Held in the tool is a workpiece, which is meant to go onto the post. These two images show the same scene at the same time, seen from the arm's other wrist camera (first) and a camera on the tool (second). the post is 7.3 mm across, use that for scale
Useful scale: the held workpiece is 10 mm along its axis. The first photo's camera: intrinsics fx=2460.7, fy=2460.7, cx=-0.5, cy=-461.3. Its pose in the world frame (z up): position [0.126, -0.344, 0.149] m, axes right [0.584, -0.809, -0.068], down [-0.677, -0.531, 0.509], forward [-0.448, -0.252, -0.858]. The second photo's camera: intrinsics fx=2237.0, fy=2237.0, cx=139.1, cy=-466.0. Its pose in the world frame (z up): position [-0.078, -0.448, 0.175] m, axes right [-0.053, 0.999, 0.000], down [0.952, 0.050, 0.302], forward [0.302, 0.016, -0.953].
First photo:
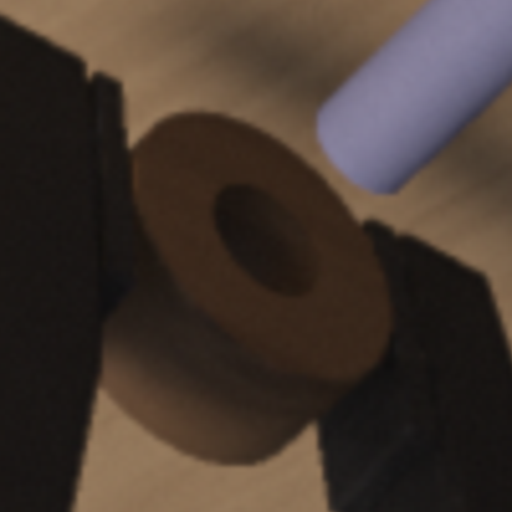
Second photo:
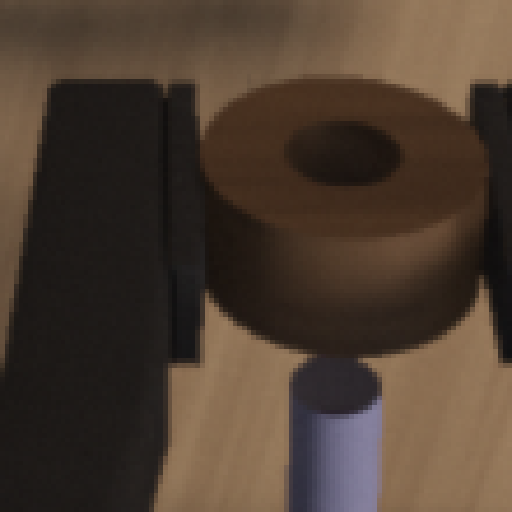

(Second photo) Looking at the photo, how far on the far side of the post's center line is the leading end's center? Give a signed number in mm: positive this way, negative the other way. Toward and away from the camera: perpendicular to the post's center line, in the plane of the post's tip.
0.0
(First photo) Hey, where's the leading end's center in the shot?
(266, 239)
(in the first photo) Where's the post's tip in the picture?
(360, 148)
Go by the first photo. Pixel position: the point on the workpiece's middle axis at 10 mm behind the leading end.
(182, 321)
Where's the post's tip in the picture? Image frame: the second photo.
(335, 384)
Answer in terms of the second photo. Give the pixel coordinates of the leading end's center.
(339, 269)
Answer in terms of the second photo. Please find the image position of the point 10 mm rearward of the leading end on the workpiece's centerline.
(343, 157)
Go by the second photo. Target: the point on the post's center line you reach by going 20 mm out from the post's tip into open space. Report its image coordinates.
(342, 164)
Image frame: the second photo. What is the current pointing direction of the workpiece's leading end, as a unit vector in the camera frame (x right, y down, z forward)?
[0.00, 0.95, 0.31]
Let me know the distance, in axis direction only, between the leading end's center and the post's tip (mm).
10.6
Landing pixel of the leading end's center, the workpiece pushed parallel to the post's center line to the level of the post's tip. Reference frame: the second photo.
(335, 384)
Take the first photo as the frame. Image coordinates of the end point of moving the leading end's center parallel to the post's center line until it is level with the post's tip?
(360, 148)
